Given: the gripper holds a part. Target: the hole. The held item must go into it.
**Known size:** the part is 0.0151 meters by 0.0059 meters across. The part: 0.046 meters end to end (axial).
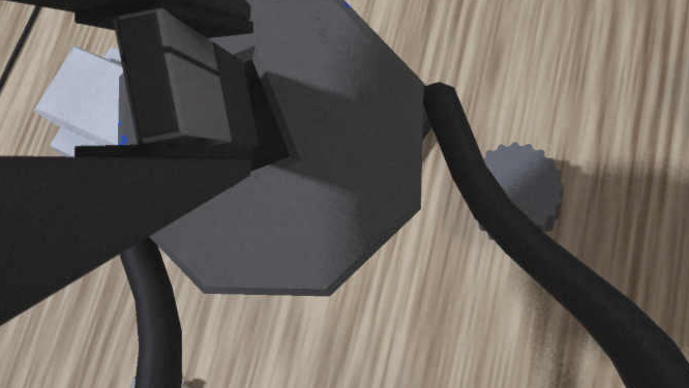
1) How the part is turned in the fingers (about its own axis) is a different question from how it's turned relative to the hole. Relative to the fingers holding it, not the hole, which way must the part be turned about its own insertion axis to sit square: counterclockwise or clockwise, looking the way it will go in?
Clockwise
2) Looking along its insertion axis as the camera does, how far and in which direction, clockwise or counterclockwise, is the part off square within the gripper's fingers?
It's 11° counterclockwise off square in the fingers.
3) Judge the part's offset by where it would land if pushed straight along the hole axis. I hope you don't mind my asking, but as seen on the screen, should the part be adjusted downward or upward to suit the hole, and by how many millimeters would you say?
Downward, 2 mm
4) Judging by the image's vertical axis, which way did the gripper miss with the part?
Up
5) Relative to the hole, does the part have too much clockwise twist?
Yes.
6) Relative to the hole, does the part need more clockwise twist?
No.
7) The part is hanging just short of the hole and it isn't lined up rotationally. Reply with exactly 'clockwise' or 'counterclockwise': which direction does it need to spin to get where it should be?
counterclockwise
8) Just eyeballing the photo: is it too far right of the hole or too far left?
It's too far left.
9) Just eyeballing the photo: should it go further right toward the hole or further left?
It should go further right.
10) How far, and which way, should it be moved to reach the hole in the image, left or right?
1 mm right
